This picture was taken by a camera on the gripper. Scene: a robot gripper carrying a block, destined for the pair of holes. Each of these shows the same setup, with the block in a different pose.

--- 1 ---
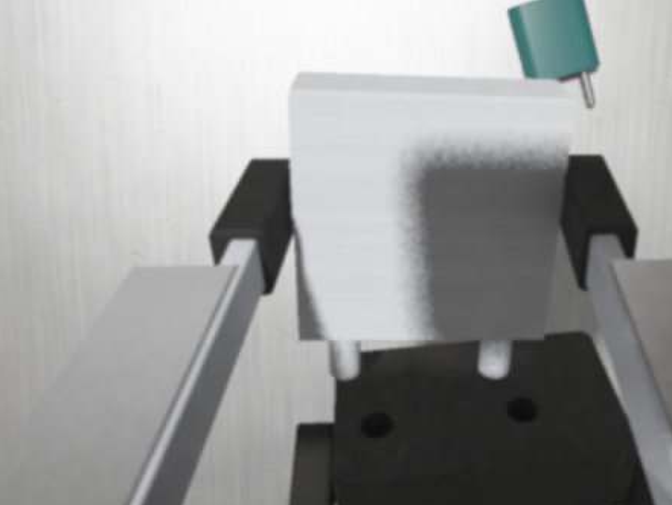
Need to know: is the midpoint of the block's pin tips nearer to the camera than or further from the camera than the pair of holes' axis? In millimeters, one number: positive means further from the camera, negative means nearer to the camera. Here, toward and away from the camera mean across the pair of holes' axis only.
3.7

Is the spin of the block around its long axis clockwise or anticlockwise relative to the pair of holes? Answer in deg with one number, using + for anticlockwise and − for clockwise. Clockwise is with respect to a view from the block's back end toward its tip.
-2.6

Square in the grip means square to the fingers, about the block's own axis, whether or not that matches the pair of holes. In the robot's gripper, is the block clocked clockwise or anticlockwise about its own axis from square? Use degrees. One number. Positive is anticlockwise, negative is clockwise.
4.2

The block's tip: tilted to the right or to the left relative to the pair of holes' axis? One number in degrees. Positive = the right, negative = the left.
-3.6

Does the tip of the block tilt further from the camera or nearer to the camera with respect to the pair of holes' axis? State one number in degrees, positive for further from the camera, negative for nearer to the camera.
-5.5

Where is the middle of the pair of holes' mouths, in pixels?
(450, 417)

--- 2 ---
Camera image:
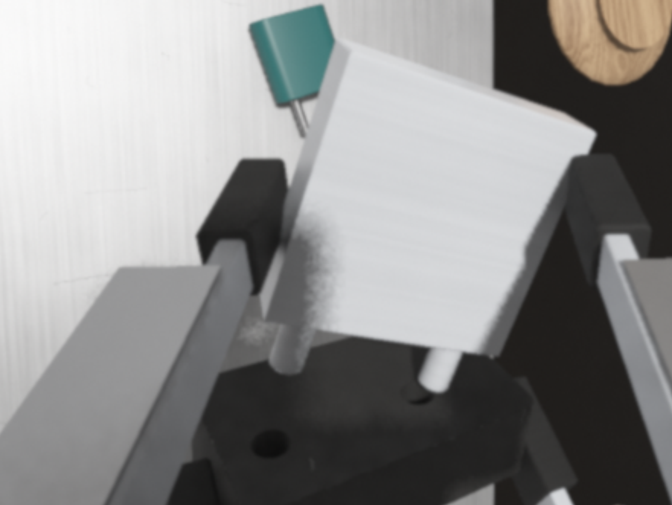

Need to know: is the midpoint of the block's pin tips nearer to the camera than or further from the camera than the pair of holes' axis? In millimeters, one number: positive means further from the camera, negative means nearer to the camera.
6.1

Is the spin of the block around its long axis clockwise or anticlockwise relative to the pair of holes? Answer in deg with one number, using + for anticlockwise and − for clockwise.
-16.2

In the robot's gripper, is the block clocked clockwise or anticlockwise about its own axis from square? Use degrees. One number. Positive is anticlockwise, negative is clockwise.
18.7

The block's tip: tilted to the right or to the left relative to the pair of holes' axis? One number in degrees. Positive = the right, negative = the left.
-14.1

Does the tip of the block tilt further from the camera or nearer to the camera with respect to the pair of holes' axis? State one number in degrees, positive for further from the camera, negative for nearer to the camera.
-7.1

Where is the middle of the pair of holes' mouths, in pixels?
(348, 416)

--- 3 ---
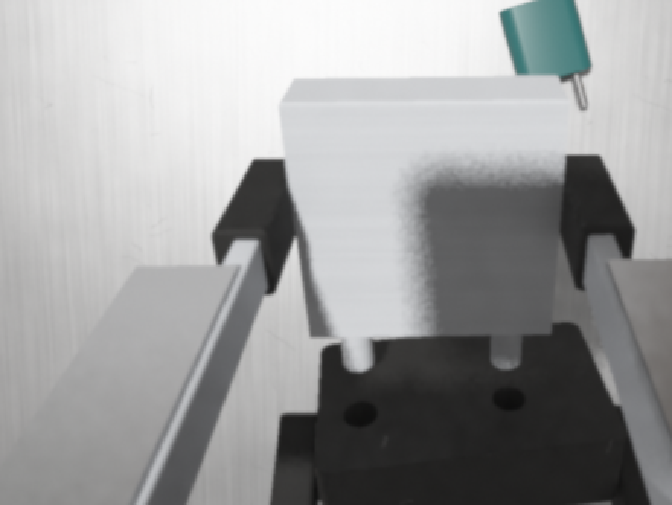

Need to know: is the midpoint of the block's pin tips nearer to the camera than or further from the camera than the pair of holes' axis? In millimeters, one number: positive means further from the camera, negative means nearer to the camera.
6.6

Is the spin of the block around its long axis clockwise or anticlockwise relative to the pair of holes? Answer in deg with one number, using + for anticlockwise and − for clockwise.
-6.7

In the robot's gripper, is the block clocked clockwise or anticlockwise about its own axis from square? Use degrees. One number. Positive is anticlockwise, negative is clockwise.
0.0

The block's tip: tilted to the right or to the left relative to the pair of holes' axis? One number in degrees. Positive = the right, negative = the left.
0.0

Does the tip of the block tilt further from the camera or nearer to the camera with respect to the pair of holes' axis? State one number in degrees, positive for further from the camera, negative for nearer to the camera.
0.0

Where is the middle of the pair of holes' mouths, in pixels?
(435, 406)

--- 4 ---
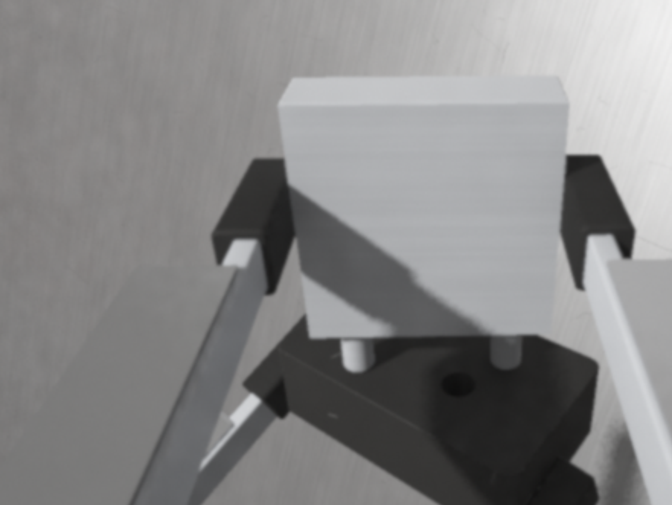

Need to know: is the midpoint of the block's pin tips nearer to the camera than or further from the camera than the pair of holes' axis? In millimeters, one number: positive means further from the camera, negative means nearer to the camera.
-3.0

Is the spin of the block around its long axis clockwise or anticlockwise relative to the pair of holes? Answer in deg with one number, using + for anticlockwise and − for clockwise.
36.5

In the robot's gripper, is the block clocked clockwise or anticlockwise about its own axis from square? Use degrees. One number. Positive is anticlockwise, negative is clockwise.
0.0

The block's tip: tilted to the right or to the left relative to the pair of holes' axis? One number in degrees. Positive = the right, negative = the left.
0.0

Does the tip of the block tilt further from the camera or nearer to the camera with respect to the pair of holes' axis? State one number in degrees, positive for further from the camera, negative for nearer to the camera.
0.0

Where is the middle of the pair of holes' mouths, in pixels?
(399, 354)

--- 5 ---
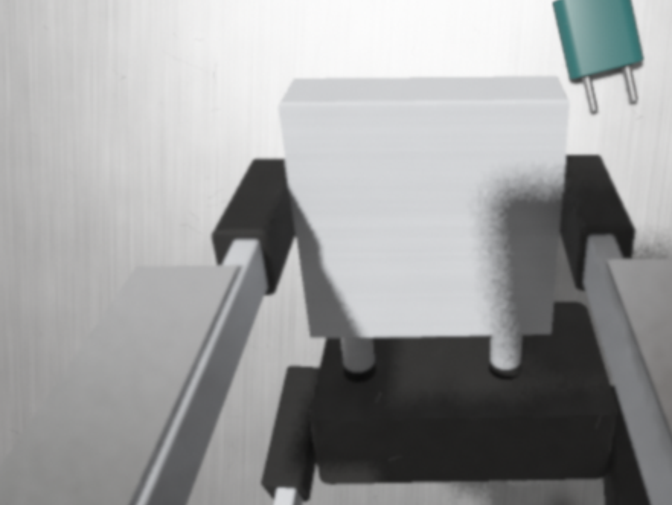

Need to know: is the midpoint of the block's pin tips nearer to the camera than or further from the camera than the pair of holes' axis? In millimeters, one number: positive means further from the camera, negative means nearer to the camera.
0.0

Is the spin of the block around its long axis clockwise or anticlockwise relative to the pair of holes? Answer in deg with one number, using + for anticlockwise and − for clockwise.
0.0

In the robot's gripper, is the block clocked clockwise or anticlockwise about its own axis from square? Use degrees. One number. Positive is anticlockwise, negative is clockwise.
0.0

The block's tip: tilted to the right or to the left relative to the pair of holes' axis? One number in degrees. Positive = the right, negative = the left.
0.0

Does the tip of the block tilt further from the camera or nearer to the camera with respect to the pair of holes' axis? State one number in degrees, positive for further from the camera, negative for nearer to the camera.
0.0

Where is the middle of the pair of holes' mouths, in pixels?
(432, 369)

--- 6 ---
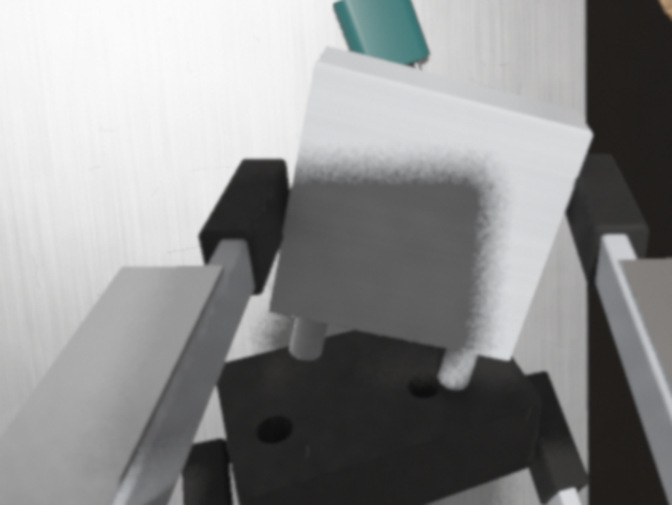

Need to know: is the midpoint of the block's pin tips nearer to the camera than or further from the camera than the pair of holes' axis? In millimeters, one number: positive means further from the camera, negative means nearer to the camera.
5.6

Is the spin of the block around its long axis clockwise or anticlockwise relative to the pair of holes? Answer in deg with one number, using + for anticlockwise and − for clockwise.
-22.5

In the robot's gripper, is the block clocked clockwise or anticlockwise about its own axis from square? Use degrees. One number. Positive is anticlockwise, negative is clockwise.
0.8

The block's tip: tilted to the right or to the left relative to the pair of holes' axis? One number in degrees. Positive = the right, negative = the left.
-14.1

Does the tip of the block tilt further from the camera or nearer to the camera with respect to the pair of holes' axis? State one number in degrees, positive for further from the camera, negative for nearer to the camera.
-3.1

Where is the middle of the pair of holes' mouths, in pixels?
(352, 407)

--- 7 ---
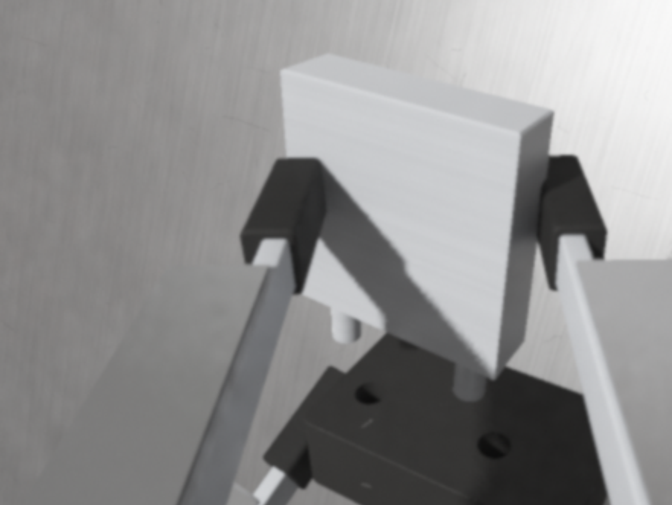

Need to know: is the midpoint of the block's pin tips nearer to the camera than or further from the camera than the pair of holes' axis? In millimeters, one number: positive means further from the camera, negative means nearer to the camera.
3.9

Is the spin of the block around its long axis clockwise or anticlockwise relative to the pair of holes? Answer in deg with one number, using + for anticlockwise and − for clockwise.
-1.9

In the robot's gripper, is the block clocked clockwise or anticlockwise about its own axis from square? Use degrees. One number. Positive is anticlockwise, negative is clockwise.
-31.6

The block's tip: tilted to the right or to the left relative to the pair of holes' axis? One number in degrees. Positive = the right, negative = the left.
-2.8

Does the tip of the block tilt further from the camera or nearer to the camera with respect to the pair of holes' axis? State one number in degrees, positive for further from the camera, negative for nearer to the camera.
0.6

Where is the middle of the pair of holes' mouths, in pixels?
(429, 418)

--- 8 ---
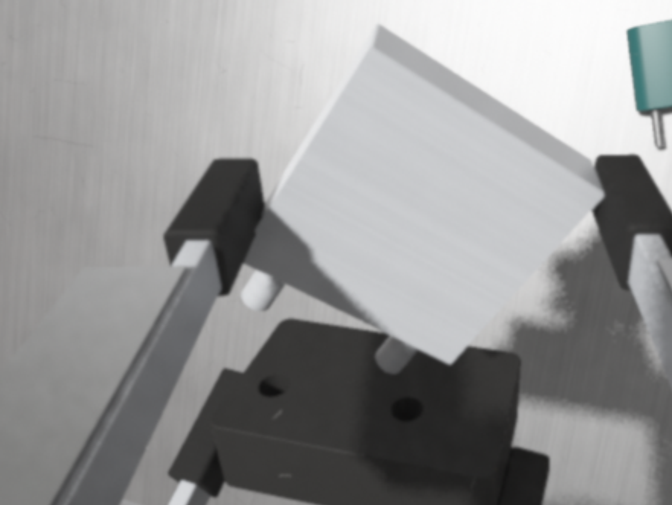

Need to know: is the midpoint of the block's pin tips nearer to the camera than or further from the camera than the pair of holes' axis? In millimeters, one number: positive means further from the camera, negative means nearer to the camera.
1.6

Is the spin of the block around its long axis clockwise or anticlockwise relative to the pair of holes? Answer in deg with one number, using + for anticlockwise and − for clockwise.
14.4

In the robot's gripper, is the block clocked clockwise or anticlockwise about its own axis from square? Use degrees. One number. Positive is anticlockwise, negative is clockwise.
-0.8

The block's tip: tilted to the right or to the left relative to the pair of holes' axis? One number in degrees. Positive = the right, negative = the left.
-32.7

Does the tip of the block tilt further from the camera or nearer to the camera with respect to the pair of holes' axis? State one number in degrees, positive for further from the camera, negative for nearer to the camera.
11.0

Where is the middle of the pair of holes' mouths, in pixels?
(339, 397)
